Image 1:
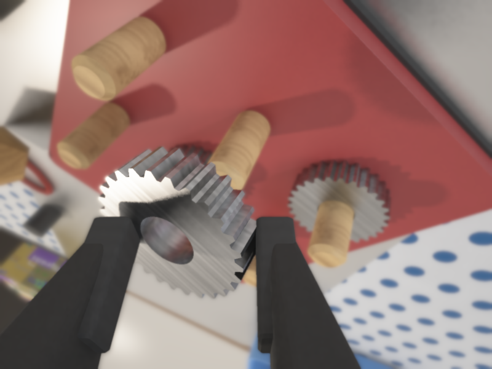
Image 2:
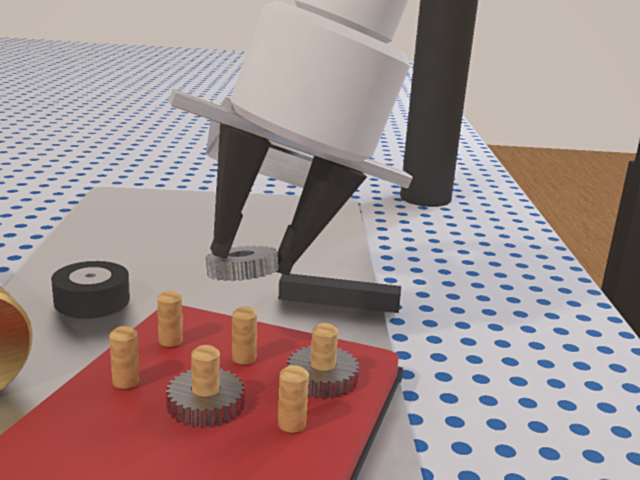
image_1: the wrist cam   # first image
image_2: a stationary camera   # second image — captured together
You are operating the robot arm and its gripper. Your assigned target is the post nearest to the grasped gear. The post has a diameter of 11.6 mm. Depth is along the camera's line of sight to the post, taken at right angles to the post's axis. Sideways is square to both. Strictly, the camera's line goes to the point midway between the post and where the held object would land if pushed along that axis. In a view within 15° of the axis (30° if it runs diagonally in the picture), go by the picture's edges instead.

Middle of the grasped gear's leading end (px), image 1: (189, 215)
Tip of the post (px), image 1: (221, 182)
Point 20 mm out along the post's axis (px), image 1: (186, 243)
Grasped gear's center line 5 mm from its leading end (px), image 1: (176, 230)
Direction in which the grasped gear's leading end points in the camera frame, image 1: [0.40, -0.55, 0.74]
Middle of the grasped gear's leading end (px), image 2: (243, 271)
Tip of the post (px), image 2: (244, 310)
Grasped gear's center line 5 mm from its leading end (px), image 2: (242, 261)
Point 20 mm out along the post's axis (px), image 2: (245, 270)
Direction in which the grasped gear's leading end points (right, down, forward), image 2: [0.07, 0.97, 0.21]
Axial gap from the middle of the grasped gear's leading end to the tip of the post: 16.7 mm
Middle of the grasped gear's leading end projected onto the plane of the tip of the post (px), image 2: (242, 303)
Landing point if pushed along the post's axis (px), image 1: (220, 164)
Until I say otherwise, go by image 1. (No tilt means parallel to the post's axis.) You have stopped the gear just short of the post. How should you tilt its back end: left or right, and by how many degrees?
Right, 8°
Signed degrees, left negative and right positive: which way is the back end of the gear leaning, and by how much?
-8°
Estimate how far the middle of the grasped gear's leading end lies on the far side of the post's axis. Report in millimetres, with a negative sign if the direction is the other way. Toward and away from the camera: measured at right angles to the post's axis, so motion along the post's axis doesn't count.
-6.2
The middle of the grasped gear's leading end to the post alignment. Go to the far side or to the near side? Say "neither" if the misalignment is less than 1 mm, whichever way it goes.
Far side
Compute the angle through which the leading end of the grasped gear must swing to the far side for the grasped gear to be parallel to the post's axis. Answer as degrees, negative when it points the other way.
-9
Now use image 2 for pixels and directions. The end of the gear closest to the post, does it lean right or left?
It leans right.
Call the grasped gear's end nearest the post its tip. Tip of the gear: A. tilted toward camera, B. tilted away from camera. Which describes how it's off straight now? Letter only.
A
